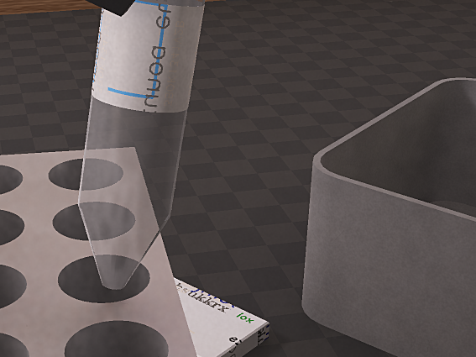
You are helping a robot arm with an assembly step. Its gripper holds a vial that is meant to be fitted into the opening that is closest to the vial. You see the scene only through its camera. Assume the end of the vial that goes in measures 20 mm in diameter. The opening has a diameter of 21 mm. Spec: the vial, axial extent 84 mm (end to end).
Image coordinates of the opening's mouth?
(103, 277)

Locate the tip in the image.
(113, 284)

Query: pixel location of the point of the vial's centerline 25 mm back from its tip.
(128, 176)

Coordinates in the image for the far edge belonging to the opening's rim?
(103, 254)

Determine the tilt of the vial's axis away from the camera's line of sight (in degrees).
66

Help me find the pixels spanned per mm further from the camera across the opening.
2.3

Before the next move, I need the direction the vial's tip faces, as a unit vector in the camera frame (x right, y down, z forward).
[-0.14, 0.93, 0.33]

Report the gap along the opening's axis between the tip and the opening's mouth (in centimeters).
0.25

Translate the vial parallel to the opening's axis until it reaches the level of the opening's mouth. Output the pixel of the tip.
(113, 294)

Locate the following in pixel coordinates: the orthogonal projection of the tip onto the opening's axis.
(103, 268)

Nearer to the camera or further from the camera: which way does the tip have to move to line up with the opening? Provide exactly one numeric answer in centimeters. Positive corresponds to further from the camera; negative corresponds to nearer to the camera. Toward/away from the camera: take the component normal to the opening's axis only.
0.71

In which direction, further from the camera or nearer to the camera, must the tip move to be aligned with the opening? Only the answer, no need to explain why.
Further

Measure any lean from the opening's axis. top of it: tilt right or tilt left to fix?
left

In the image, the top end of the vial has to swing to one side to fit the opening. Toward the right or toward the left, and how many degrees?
Toward the left, 9°

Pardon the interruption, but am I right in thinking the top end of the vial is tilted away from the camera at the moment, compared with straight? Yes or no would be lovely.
Yes

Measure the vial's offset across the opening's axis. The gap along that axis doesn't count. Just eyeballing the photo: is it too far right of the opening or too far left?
It's too far right.

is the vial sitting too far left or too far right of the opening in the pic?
too far right
